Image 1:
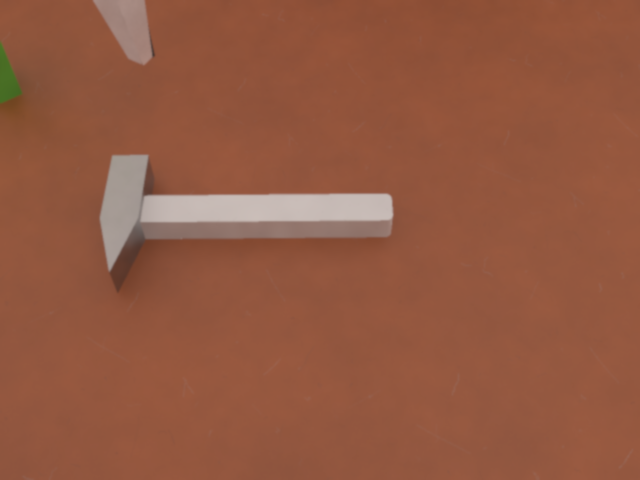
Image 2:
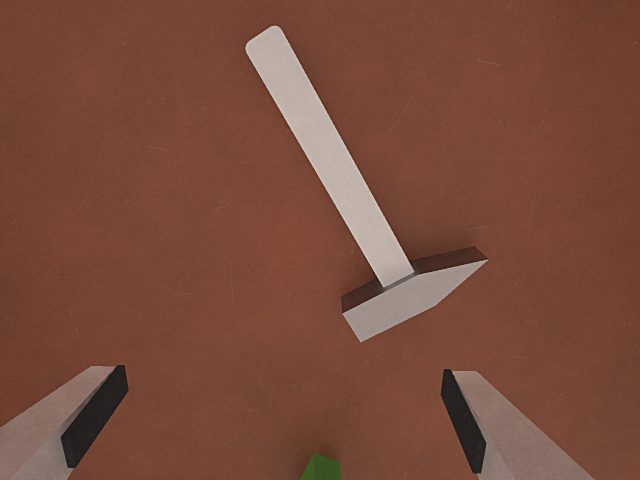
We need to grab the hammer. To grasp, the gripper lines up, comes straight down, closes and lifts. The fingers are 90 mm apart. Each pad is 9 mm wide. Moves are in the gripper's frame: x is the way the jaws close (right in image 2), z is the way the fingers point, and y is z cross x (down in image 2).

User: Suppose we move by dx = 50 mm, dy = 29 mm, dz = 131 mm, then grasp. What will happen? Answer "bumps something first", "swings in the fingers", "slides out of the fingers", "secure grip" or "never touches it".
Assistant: secure grip

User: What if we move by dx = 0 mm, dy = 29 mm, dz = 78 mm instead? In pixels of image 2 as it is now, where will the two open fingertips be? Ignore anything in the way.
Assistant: [208, 326] and [390, 328]

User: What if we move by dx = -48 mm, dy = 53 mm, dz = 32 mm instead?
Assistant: [65, 435] and [286, 438]

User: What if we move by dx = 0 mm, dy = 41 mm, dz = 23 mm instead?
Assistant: [171, 429] and [412, 432]

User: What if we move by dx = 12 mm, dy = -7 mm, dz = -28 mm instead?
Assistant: [119, 431] and [537, 437]

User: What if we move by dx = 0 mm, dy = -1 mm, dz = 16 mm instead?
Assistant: [149, 341] and [427, 345]
